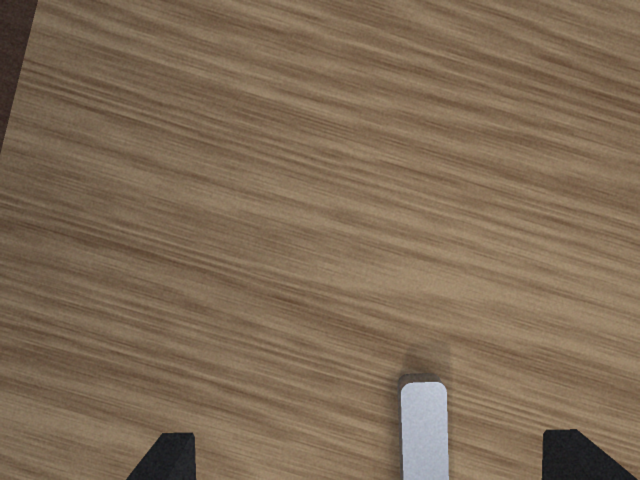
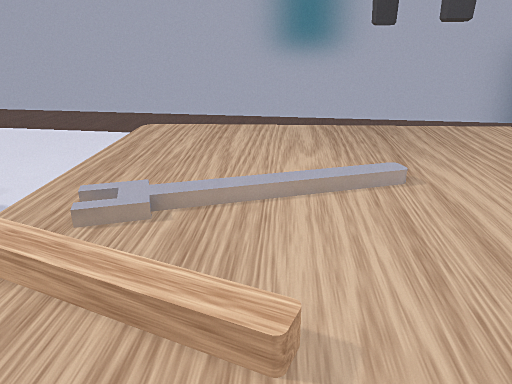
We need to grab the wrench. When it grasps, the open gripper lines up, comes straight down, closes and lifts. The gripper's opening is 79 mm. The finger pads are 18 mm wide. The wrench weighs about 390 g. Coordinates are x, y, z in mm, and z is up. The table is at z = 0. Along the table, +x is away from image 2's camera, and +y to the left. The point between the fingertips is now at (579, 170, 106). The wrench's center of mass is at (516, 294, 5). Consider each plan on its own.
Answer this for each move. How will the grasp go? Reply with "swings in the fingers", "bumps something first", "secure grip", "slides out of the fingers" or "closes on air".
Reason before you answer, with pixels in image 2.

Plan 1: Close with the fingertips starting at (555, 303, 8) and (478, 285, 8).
Open fingertips: (229, 167) and (252, 208)
Their height above the table: 8 mm
Way in: clear.
The fingers overlap it by 3 mm from their tips.
Width at the pads: 18 mm
Once gripped, the pads press on it head-on.
Weight: about 390 g
Center of mass: (240, 188), 0 mm horizontally from the middle of where it's gripped
The pads can hold that.
Answer: secure grip

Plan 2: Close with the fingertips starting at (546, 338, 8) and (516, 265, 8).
Open fingertips: (180, 170) and (284, 184)
Their height above the table: 8 mm
Way in: a finger hits the wrench at (295, 178).
Answer: bumps something first

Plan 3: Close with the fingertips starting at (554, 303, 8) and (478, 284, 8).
Open fingertips: (229, 167) and (254, 208)
Their height above the table: 8 mm
Way in: clear.
The fingers overlap it by 3 mm from their tips.
Width at the pads: 18 mm
Once gripped, the pads press on it head-on.
Weight: about 390 g
Center of mass: (240, 188), 0 mm horizontally from the middle of where it's gripped
The pads can hold that.
Answer: secure grip

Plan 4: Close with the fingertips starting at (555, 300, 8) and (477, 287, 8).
Open fingertips: (233, 167) and (250, 209)
Their height above the table: 8 mm
Way in: clear.
The fingers overlap it by 3 mm from their tips.
Width at the pads: 19 mm
Once gripped, the pads press on it head-on.
Weight: about 390 g
Center of mass: (240, 188), 1 mm horizontally from the middle of where it's gripped
The pads can hold that.
Answer: secure grip

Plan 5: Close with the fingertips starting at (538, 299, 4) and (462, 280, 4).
Open fingertips: (234, 179) and (262, 227)
Their height above the table: 4 mm
Way in: clear.
The fingers overlap it by 7 mm from their tips.
Width at the pads: 18 mm
Once gripped, the pads press on it head-on.
Weight: about 390 g
Center of mass: (240, 188), 1 mm horizontally from the middle of where it's gripped
The pads can hold that.
Answer: secure grip

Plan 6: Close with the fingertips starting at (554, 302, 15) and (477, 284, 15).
Open fingertips: (231, 157) and (255, 196)
Their height above the table: 15 mm
Way in: clear.
Between the pads: nothing. They close 5 mm short of it.
Answer: closes on air
